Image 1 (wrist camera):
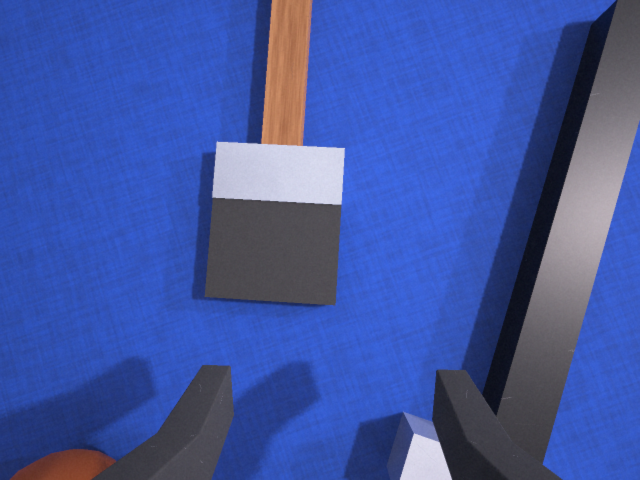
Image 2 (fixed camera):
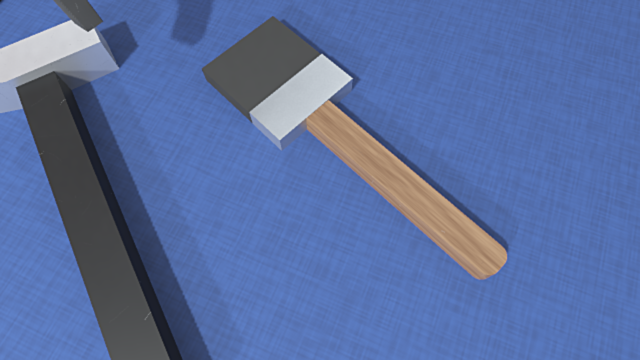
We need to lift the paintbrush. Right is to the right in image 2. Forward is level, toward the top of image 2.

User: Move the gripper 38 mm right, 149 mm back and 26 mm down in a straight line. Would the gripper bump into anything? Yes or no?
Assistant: No
